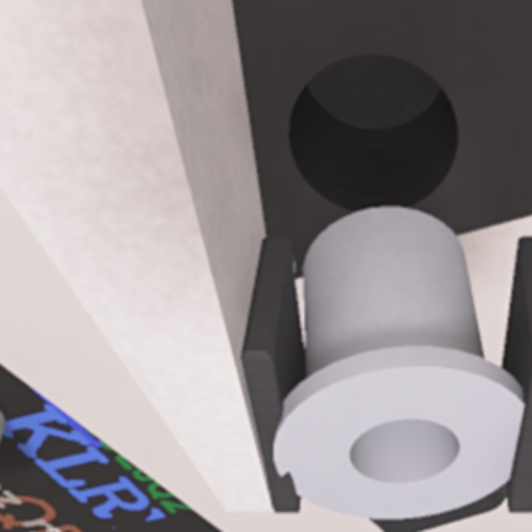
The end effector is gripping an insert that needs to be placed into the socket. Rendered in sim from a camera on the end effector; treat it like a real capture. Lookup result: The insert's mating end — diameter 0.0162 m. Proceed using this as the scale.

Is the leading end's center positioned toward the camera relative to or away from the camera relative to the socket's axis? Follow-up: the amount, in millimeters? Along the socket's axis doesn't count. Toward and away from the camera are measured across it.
0 mm
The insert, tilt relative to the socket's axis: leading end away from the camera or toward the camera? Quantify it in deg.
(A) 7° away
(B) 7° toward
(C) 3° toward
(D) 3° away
C
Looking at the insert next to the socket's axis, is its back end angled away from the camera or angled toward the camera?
Away
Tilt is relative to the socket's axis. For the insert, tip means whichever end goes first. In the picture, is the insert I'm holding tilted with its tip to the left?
Yes
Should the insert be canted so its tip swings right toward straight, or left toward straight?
Right
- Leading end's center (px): (385,275)
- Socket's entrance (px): (373,140)
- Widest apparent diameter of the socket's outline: 170 px
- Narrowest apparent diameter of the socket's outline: 158 px
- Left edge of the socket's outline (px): (288,139)
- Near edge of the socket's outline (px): (373,54)
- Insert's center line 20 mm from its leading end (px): (403,437)
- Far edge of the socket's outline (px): (374,213)
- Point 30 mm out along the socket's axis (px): (373,313)
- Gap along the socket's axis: 25 mm
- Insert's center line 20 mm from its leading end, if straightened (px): (386,429)
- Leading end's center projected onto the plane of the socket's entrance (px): (384,138)
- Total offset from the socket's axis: 1 mm
